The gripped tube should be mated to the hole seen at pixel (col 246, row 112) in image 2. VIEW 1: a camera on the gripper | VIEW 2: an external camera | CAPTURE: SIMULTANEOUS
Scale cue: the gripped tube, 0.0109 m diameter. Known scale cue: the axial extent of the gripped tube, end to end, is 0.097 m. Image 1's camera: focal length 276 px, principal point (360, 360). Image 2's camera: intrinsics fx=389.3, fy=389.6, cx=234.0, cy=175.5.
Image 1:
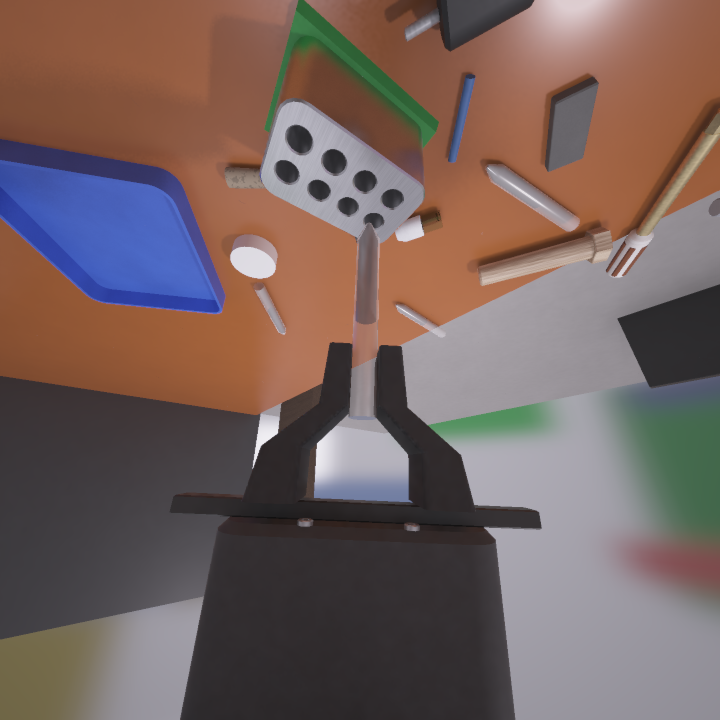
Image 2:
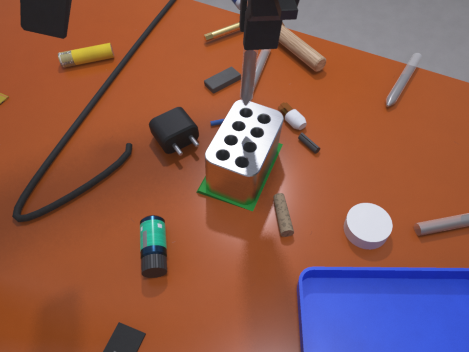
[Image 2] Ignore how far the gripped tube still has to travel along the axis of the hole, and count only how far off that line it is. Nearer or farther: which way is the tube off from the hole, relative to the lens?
Nearer
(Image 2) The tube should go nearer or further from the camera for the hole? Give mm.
Further, 12.8 mm.
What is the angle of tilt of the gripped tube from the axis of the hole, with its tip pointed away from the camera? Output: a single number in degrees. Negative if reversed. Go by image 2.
0
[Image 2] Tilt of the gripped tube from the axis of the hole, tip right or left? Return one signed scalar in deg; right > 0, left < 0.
0
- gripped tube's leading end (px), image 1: (369, 224)
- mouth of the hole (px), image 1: (392, 199)
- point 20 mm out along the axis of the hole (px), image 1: (392, 227)
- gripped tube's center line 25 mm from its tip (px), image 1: (367, 265)
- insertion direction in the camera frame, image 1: [0.04, -0.94, 0.35]
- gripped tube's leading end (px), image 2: (245, 105)
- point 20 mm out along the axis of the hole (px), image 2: (247, 97)
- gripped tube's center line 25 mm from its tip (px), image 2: (247, 83)
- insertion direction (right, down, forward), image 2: [-0.04, 0.55, 0.83]
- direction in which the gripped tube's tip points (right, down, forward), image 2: [-0.04, 0.56, 0.83]
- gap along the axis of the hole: 22.9 mm
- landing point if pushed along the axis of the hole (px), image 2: (243, 122)
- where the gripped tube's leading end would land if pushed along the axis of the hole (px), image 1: (370, 192)
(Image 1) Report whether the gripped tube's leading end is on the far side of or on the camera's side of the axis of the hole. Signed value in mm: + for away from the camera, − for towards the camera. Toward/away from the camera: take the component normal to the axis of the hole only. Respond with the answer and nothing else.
-4.8
